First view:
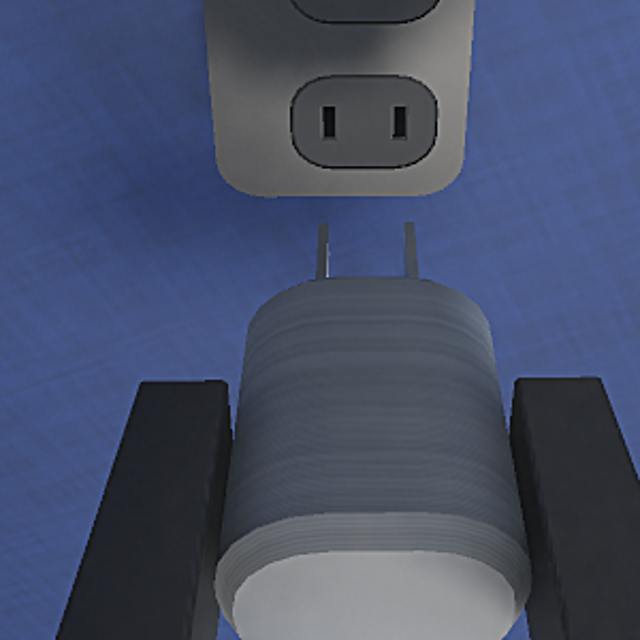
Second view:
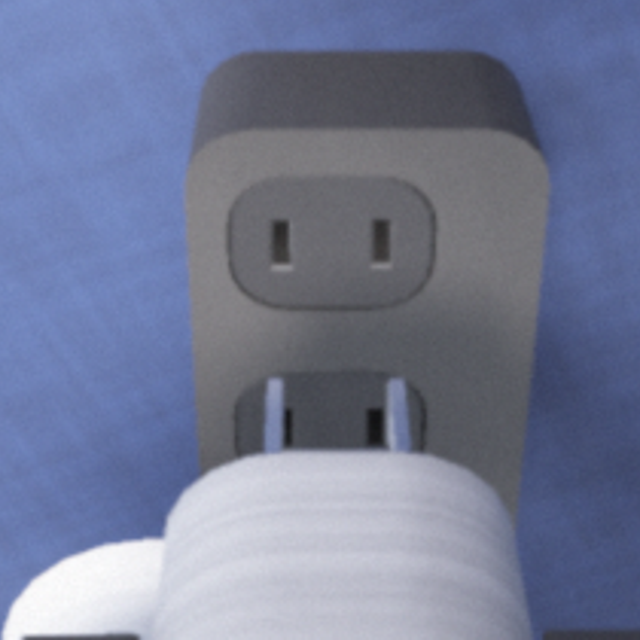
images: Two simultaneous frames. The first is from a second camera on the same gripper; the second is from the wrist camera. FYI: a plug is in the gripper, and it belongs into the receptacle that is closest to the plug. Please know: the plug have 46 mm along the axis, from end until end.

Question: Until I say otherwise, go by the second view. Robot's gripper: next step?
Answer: It's lined up and straight, so slide it straight in.
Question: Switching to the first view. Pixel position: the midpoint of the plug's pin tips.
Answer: [366, 236]
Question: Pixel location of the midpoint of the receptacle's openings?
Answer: [364, 123]
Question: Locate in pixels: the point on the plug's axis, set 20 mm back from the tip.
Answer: [368, 363]
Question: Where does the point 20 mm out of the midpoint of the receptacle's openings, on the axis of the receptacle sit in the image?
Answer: [365, 210]
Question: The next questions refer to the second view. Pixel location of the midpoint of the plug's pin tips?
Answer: [335, 398]
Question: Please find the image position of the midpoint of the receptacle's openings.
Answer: [331, 244]
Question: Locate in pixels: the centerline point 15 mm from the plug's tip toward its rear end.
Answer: [338, 524]
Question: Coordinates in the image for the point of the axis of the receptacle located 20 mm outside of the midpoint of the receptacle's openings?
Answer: [334, 363]
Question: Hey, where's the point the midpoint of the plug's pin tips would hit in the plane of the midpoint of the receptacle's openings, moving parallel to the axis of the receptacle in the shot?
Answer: [332, 244]
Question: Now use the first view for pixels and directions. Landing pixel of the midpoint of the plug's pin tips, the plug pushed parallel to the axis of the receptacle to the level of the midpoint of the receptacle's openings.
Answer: [363, 123]
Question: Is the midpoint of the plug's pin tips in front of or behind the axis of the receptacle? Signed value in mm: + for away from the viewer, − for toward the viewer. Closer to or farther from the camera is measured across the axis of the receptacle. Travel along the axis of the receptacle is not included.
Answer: 0.0
